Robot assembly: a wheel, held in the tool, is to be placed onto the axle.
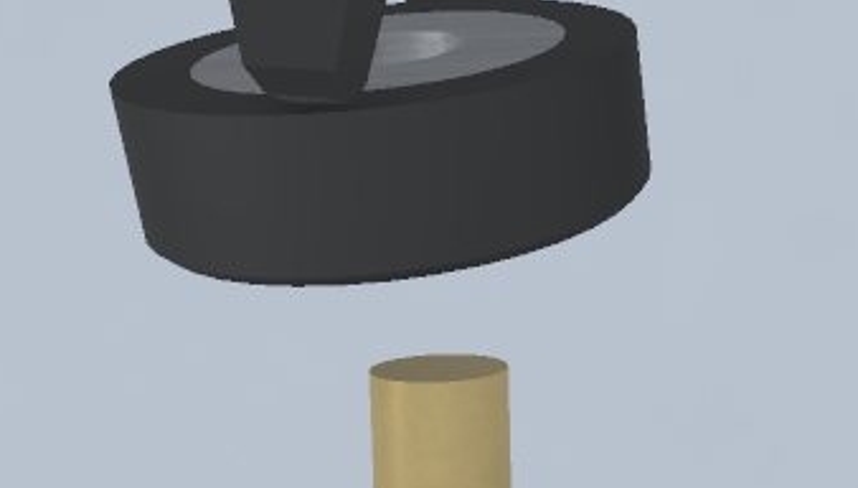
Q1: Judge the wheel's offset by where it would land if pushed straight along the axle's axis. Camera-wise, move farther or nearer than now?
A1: Farther

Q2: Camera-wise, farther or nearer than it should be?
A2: Nearer
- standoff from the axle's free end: 12.6 mm
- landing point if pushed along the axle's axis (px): x=414, y=382

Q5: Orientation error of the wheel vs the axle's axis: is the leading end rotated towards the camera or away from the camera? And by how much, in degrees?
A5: away, 11°

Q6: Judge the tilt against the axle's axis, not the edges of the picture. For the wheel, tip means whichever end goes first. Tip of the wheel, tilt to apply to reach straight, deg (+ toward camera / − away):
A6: 11°
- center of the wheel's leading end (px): x=408, y=201
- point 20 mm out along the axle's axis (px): x=430, y=89
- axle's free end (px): x=439, y=367

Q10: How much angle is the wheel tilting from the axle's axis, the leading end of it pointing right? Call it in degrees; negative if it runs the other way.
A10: +7

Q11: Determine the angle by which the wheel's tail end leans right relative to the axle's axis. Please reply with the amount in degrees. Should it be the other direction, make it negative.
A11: -7
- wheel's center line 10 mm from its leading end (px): x=384, y=56
